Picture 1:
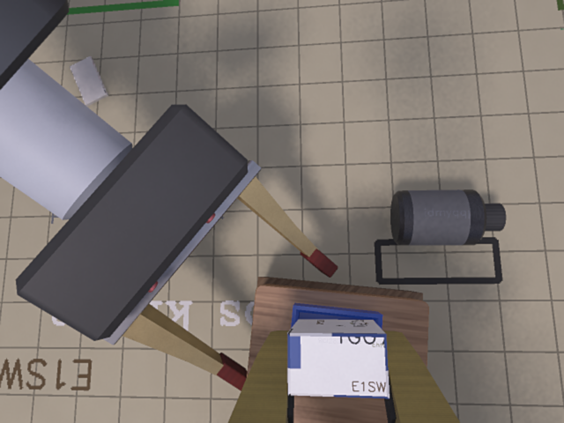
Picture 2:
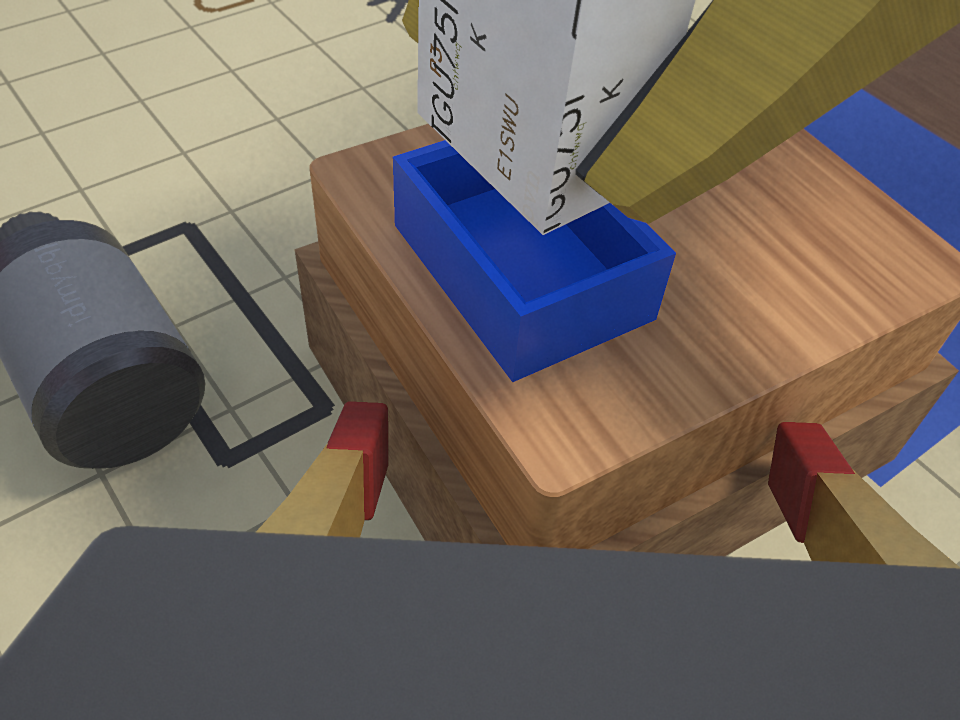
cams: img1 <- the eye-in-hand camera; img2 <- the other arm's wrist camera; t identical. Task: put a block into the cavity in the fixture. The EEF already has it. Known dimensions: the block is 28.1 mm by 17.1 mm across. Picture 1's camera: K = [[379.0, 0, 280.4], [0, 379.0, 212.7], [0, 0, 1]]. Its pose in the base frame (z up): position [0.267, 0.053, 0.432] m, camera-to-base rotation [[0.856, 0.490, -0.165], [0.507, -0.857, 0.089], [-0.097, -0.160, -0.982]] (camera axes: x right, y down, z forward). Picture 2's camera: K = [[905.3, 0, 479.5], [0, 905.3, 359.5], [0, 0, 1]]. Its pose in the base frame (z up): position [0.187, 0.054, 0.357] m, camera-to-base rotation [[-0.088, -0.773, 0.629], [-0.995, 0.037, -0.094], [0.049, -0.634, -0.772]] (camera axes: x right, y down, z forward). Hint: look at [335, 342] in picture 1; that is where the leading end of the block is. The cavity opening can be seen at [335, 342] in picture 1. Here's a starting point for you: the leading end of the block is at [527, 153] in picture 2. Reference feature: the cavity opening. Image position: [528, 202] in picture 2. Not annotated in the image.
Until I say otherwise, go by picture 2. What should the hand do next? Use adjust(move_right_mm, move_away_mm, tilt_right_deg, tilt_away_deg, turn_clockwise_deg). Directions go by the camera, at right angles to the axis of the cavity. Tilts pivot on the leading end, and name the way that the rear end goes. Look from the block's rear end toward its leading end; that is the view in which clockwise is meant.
adjust(1.0, 0.9, -1, 2, 6)
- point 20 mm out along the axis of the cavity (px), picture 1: [337, 351]
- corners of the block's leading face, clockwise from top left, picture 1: [300, 321], [370, 321], [372, 364], [301, 363]
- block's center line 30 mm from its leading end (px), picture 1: [336, 359]
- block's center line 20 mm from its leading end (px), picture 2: [545, 19]
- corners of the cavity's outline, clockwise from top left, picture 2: [416, 161], [530, 124], [649, 247], [527, 296]
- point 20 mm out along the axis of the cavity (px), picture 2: [543, 82]
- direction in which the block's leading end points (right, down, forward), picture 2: [-0.07, 0.61, 0.79]
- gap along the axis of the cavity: 9 mm
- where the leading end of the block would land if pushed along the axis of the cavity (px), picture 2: [521, 206]
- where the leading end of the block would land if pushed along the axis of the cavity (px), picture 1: [334, 338]
